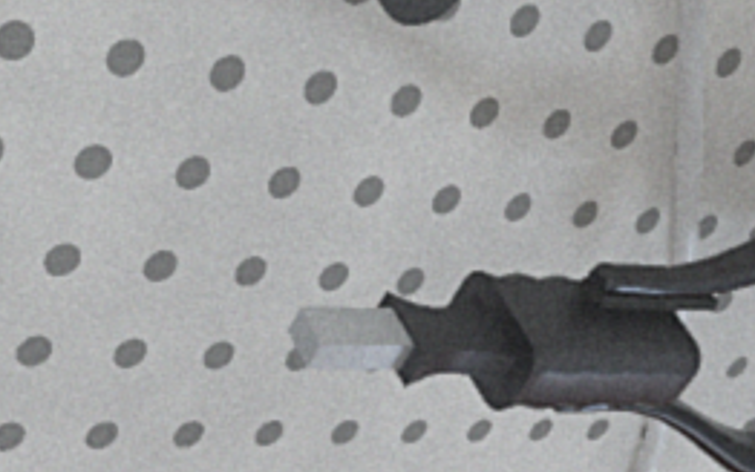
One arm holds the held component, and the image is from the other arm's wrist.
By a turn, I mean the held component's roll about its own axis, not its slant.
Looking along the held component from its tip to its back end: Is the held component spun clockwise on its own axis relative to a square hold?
yes
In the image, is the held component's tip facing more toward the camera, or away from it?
toward
